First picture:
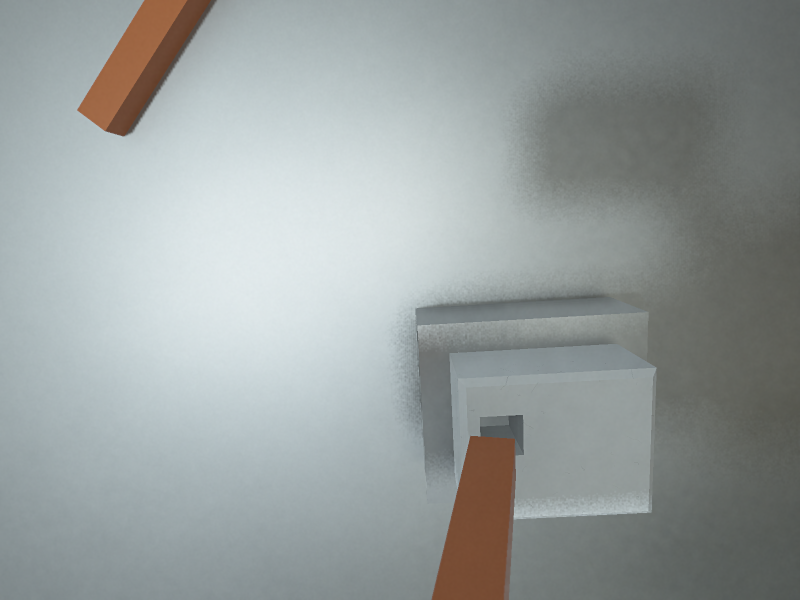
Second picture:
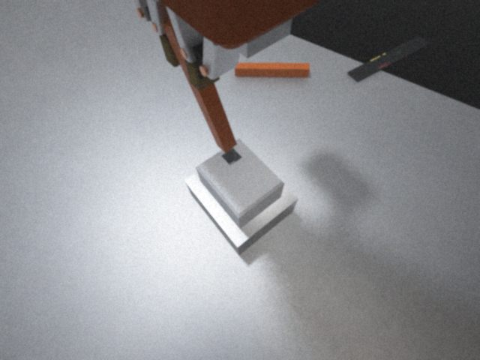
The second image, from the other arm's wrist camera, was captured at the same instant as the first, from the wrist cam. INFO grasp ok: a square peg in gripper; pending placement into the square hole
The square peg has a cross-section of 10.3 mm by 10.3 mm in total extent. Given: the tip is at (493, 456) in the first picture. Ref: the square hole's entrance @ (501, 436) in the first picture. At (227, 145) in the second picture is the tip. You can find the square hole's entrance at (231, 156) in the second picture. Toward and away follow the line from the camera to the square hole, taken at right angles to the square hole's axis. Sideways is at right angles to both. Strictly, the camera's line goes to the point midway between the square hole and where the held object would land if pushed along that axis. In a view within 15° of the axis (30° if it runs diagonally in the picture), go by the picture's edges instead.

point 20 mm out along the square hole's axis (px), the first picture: (520, 478)
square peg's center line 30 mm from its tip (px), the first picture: (479, 552)
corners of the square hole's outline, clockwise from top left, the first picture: (479, 417), (523, 414), (523, 454), (481, 457)
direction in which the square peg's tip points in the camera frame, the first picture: [0.26, -0.26, 0.93]
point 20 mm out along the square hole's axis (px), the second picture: (230, 139)
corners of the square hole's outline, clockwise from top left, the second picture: (221, 155), (233, 147), (242, 157), (230, 165)
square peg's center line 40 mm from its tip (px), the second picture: (207, 98)
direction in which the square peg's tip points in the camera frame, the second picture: [0.25, 0.59, 0.77]
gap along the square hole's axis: 9.8 mm
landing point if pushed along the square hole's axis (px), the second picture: (228, 153)
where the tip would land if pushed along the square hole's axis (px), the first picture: (486, 437)

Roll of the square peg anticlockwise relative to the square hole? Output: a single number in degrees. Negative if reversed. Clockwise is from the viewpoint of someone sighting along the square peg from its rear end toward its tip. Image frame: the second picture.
0.5

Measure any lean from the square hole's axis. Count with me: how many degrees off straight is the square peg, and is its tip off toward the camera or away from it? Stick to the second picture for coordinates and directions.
10.6 degrees, toward the camera.

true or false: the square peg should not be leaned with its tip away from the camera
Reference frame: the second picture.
false

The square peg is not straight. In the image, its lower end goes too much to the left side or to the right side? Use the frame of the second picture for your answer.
right

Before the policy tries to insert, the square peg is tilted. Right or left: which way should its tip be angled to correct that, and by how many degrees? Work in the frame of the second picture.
Left, 11.9 degrees

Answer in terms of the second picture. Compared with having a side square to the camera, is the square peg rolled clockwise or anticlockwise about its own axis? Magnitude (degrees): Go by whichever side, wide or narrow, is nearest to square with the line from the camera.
anticlockwise, 20.2°

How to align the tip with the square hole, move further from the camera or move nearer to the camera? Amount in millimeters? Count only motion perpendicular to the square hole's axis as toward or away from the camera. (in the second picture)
nearer, 3.4 mm

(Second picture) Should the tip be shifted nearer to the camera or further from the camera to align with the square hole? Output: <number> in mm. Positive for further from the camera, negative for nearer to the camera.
-3.4
